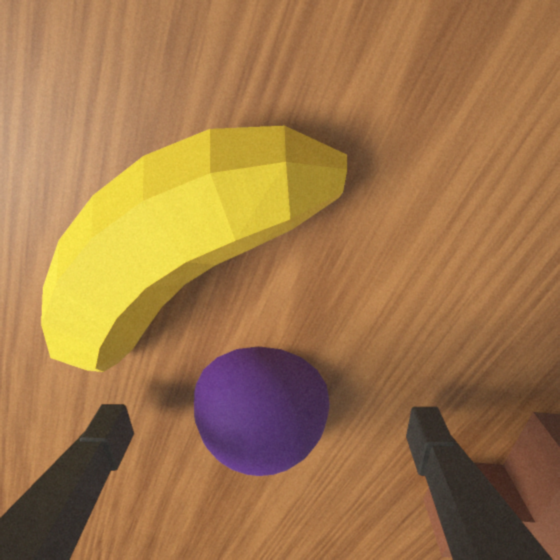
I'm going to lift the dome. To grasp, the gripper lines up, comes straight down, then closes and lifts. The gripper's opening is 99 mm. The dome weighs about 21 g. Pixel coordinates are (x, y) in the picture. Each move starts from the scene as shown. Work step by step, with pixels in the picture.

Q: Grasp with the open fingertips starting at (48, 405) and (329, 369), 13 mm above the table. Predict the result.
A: Way in: clear.
The fingers overlap it by 8 mm from their tips.
They only catch its edge, so the first finger pushes it aside.
Answer: A finger catches its edge, and pushes it aside.

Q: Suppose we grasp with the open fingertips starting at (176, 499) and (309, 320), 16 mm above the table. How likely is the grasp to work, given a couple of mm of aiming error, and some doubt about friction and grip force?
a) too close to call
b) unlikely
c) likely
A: Way in: clear.
The fingers overlap it by 9 mm from their tips.
They meet a corner or a slope.
That's too steep for friction to hold.
Answer: b
